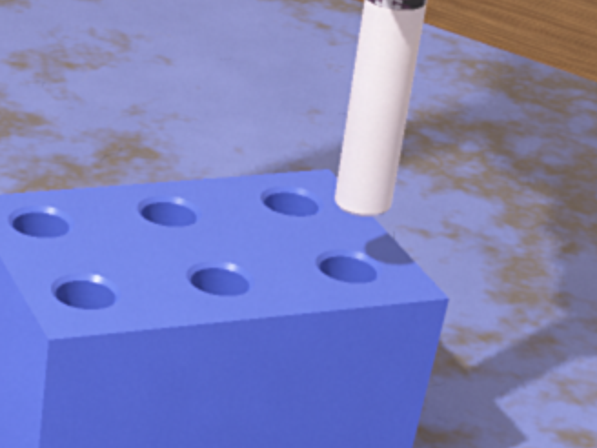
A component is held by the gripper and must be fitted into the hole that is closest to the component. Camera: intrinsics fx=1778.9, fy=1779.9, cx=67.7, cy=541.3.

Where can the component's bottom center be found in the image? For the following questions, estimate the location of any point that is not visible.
(362, 205)
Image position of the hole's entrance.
(349, 266)
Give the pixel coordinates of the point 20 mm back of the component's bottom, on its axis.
(375, 126)
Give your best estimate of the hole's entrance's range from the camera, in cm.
44.3 cm
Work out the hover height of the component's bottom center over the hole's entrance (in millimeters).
17.0 mm
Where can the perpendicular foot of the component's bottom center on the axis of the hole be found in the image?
(362, 203)
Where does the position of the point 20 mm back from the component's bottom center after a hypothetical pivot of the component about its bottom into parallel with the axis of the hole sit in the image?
(378, 126)
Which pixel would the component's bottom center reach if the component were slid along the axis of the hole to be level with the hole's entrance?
(349, 268)
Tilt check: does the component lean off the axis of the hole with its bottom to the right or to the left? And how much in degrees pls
Right, 2 deg
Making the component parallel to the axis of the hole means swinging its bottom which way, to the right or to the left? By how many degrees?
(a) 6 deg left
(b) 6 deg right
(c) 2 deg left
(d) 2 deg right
c
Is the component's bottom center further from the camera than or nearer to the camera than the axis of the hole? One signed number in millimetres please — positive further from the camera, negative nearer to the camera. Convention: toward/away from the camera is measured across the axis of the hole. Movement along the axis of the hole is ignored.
-0.9
